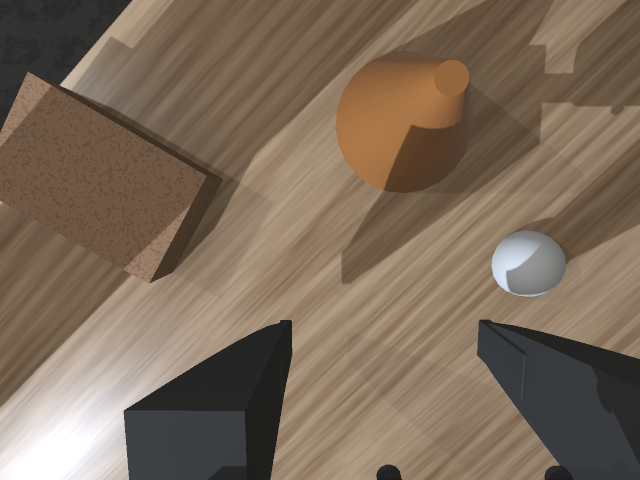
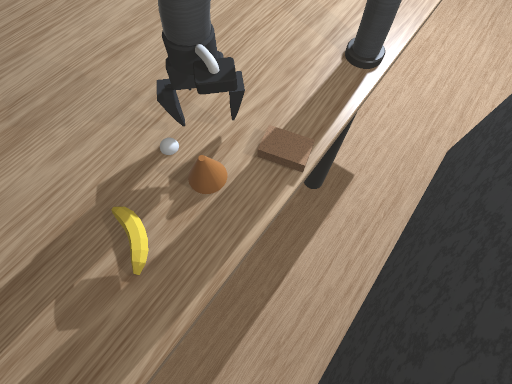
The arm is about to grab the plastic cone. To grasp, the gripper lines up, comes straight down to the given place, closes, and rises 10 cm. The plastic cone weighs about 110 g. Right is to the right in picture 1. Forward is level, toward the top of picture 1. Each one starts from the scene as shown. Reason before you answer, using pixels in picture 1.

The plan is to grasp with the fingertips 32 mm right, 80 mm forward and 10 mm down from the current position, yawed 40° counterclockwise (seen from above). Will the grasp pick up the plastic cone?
Open fingertips: (377, 236) and (523, 114)
Their height above the table: 21 mm
Way in: clear.
The fingers overlap it by 3 mm from their tips.
They only catch its edge, so the first finger pushes it aside.
Answer: No

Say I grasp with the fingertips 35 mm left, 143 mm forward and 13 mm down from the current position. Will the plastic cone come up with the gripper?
Open fingertips: (219, 45) and (409, 43)
Their height above the table: 18 mm
Way in: a finger hits the plastic cone at (418, 53).
Answer: No.
